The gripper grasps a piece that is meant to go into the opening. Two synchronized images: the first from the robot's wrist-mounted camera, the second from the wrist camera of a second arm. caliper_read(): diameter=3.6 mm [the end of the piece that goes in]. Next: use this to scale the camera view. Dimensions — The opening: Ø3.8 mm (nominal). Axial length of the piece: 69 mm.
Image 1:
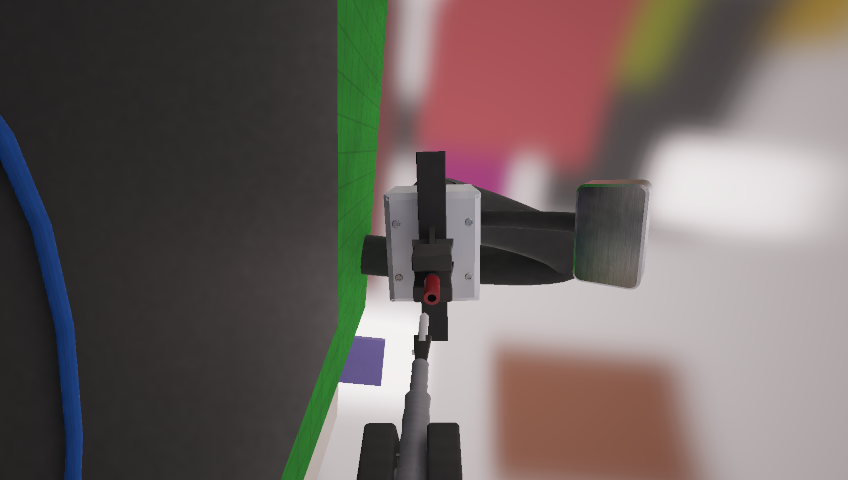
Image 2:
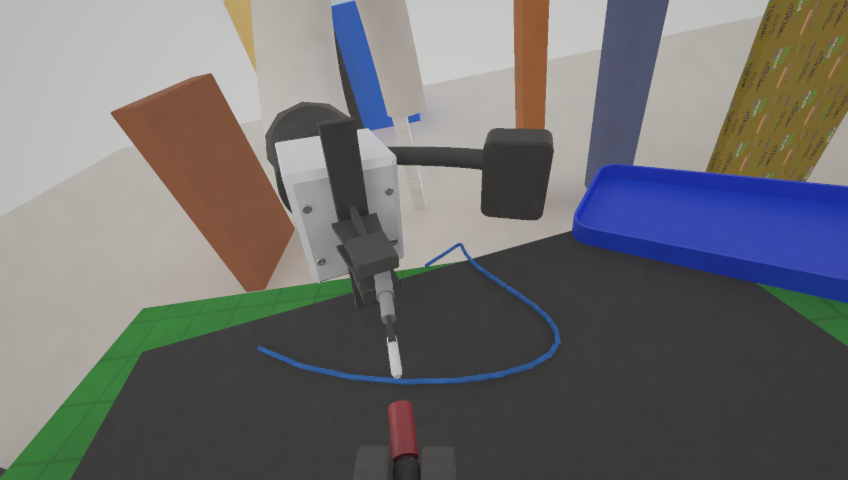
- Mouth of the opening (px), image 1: (431, 298)
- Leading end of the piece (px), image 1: (424, 314)
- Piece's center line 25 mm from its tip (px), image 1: (420, 364)
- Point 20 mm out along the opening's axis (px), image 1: (431, 329)
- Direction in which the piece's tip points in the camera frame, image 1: [0.05, -0.45, 0.89]
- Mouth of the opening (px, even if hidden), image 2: (400, 407)
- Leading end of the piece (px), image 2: (397, 376)
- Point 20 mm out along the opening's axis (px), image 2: (394, 349)
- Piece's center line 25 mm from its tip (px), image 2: (388, 319)
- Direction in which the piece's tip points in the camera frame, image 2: [0.20, 0.55, -0.81]
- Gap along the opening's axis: 11.5 mm
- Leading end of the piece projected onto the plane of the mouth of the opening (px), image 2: (401, 411)
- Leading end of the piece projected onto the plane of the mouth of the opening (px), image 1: (425, 298)
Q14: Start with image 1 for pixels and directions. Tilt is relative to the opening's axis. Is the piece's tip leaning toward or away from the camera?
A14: It's leaning toward the camera.
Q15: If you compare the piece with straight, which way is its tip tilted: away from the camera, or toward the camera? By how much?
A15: Toward the camera, 2 degrees
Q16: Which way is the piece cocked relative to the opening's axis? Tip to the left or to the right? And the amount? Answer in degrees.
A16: 1° right
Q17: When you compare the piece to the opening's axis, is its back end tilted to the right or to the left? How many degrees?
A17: 1° left
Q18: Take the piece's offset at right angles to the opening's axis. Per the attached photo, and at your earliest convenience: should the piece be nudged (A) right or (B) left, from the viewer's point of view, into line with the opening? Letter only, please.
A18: A
